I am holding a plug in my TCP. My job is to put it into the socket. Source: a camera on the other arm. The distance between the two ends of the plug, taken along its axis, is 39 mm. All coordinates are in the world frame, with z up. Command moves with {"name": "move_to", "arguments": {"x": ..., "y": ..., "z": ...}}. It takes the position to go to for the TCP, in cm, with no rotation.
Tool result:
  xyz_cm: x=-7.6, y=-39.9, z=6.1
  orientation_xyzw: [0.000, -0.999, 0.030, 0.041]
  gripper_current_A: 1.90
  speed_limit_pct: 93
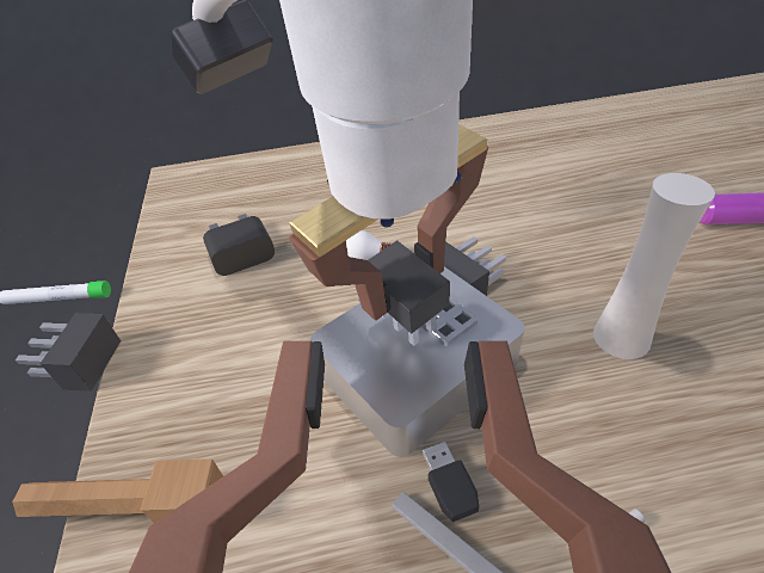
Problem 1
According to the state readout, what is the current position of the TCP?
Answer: x=-7.6, y=-39.9, z=6.1
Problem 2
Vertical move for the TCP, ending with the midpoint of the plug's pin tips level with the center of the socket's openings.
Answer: {"name": "move_to", "arguments": {"x": -7.6, "y": -39.9, "z": 5.9}}
